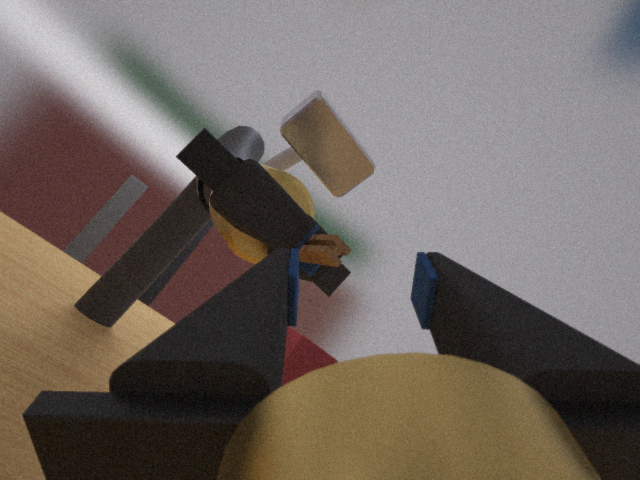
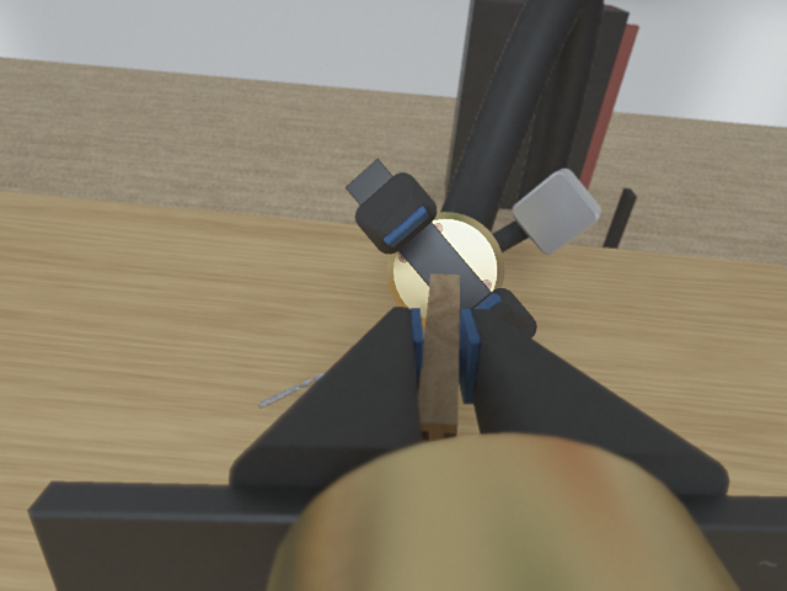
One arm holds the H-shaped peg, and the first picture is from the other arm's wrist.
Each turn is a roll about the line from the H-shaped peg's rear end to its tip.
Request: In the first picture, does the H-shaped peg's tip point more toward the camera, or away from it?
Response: toward
